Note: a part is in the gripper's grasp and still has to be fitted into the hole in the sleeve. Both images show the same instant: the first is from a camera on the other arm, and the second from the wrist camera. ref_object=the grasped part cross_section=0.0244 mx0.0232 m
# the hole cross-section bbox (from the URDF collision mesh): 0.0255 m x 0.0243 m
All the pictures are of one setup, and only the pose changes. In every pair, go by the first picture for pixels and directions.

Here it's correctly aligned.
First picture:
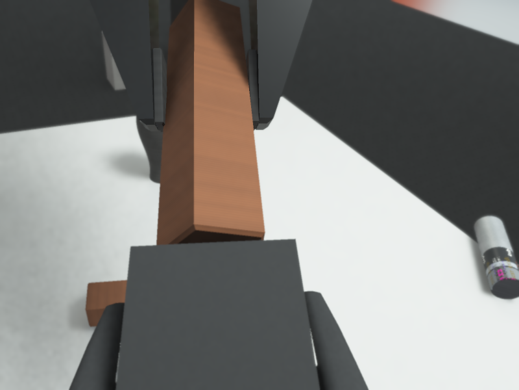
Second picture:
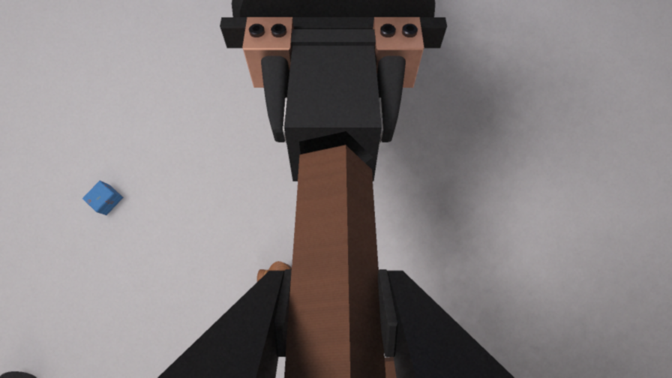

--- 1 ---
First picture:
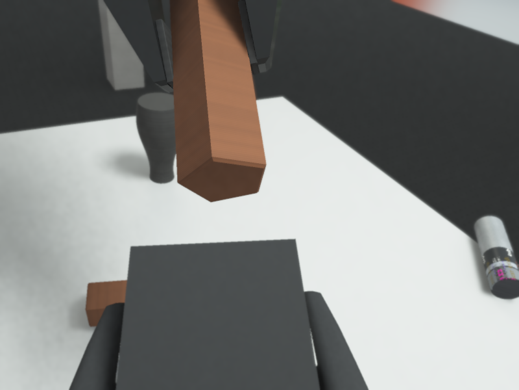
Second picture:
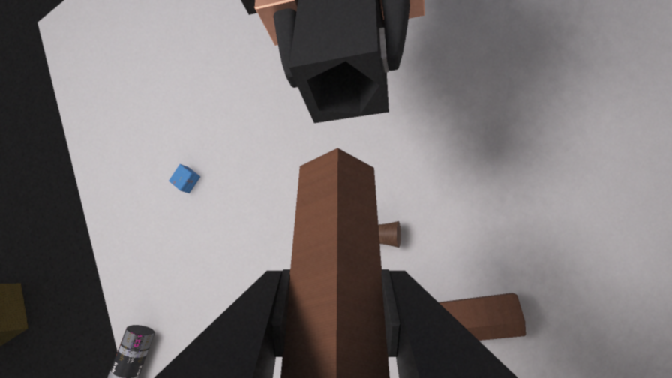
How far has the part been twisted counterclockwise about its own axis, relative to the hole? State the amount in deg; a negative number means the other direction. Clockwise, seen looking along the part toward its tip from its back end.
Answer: 3
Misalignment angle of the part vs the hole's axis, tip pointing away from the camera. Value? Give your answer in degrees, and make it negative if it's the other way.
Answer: 7
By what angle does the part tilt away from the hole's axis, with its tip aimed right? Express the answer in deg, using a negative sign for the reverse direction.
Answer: 3
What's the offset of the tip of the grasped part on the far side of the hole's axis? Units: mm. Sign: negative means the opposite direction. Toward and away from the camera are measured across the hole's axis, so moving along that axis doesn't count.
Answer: 8.2
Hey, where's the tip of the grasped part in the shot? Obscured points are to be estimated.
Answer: (225, 183)
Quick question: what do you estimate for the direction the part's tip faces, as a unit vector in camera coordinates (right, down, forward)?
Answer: [0.13, 0.88, -0.45]

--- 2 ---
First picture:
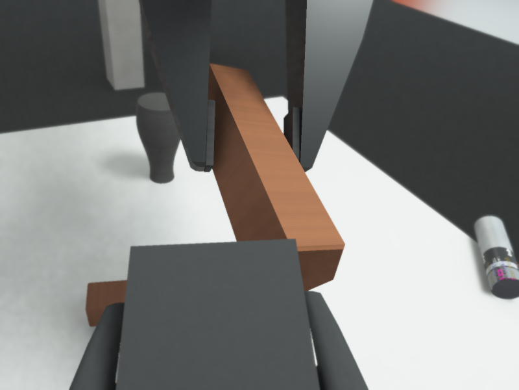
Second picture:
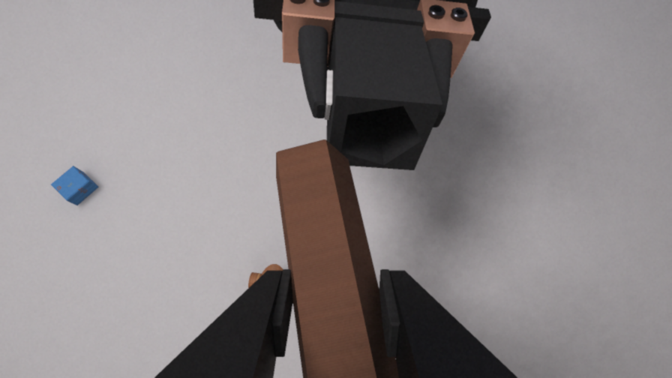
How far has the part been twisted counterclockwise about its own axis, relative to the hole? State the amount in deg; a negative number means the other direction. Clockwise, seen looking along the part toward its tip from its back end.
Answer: -1
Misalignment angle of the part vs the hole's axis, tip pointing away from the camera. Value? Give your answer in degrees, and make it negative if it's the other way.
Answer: -8
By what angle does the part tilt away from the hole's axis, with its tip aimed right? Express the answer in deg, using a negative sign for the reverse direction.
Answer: 13
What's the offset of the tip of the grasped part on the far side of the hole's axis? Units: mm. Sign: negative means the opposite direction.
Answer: 12.6
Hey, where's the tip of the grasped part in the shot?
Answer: (302, 274)
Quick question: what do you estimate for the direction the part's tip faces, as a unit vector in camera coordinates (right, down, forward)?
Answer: [0.30, 0.70, -0.64]

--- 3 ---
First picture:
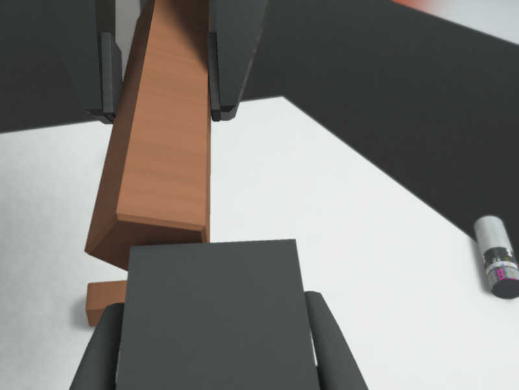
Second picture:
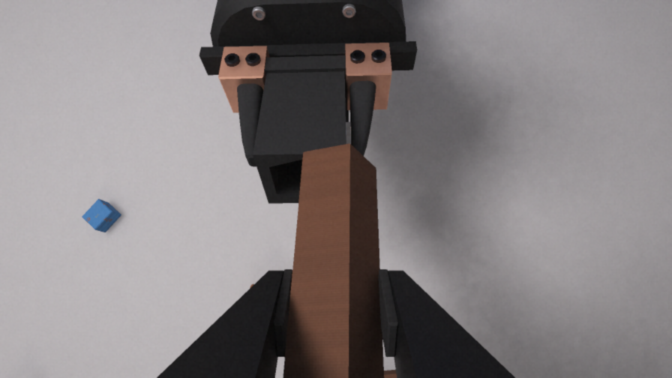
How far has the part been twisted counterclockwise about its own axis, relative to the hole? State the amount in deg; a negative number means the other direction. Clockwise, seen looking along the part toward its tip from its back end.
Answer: -2
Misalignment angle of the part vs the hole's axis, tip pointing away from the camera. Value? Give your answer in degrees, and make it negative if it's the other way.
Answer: -3
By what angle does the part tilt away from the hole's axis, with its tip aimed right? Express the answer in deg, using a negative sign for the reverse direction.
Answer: -2
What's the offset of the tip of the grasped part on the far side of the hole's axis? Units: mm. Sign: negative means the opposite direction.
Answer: -8.5
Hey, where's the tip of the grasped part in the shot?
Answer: (152, 252)
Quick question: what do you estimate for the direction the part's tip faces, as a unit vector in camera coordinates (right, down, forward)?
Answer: [0.07, 0.80, -0.60]

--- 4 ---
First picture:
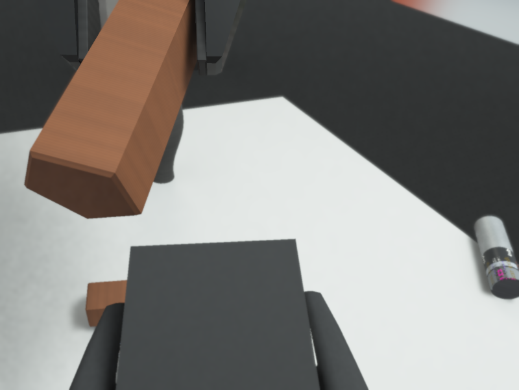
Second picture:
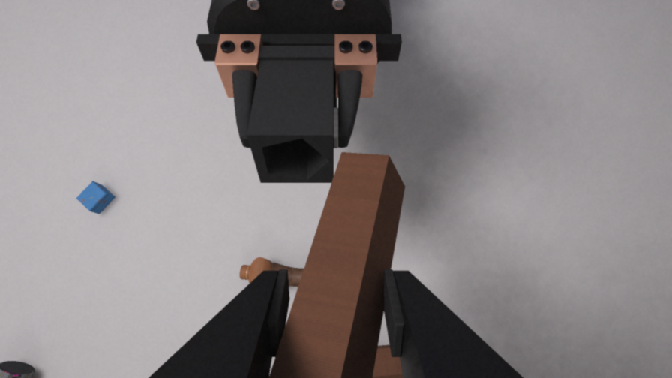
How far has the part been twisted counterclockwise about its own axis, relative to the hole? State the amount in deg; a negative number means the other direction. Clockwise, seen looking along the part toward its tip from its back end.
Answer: -8
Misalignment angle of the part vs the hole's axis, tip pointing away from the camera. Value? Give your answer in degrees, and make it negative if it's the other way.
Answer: 5
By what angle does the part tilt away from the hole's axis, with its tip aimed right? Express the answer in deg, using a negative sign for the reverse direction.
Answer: -13
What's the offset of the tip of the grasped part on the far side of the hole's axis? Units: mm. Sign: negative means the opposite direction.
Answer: -5.9
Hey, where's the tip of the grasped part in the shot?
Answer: (79, 193)
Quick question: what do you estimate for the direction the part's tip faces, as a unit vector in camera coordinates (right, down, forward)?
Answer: [-0.15, 0.84, -0.52]
